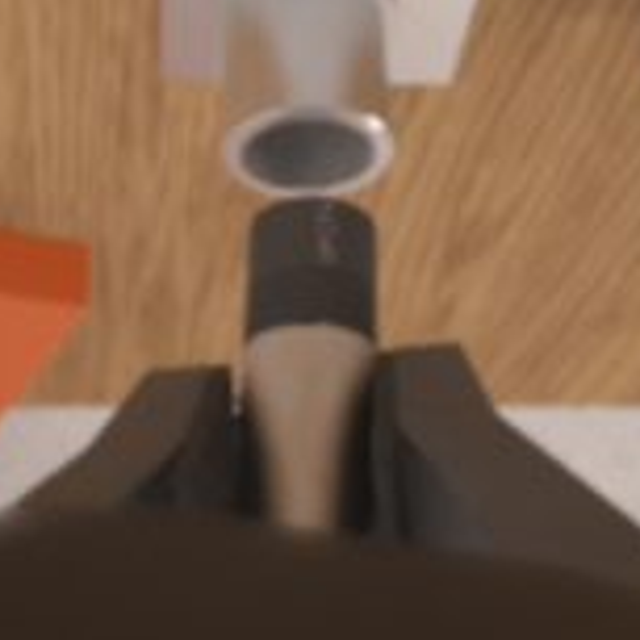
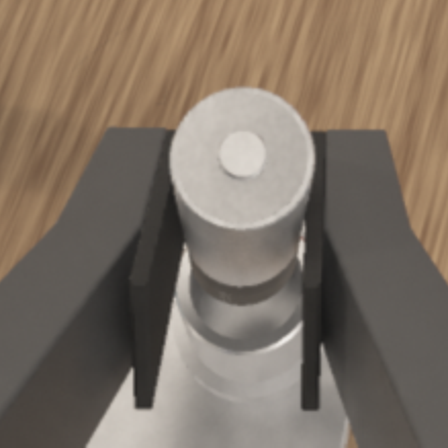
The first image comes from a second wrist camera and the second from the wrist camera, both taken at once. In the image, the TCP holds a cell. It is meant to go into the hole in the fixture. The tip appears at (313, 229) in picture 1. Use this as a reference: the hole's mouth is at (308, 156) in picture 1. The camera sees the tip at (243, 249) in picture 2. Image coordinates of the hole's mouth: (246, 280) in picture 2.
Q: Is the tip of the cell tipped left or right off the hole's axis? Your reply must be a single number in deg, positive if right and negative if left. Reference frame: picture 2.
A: -2

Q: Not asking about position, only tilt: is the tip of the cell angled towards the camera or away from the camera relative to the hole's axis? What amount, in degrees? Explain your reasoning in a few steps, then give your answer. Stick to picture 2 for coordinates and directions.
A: If it were straight, the cell would be seen about 16° from end-on
It's seen about 10° from end-on
Its rear end leans 16 - 10 = 6° towards the camera, so its tip points away from the camera
Final answer: Away, 6°

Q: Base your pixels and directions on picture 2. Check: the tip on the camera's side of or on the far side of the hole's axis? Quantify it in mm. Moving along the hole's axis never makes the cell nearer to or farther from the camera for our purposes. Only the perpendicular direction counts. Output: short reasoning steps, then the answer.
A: Picture 2: tip at (243, 249), hole at (246, 280)
Picture 1: tip at (313, 229), hole at (308, 156)
Let g be the gap along the axis, d the offset away from picture 2's camera, and s the offset to the right in picture 2
s ≈ 0.4 mm
In picture 2 it looks 3.9 mm out along the axis: 0.26 g + 0.97 d = 3.9
In picture 1 it looks 8.1 mm out along the axis: 0.85 g + 0.5 d + 0.16 s = 8.1
Solving: g = 8.4 mm, d = 1.8 mm
Final answer: Far side, 1.8 mm

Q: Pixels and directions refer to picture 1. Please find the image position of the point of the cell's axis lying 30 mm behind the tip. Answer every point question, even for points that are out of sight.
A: (308, 482)

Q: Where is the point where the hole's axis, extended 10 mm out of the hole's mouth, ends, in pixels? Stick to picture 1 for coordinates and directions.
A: (312, 234)

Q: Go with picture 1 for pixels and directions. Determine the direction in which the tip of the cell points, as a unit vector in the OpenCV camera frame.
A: [-0.03, -0.82, 0.57]

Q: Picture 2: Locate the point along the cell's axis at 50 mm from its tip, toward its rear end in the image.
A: (242, 156)

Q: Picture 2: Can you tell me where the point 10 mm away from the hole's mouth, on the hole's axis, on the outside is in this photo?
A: (242, 259)

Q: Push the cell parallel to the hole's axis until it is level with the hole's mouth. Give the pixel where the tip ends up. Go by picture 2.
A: (246, 267)

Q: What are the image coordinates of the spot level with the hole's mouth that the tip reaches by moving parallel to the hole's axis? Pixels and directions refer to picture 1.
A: (310, 164)
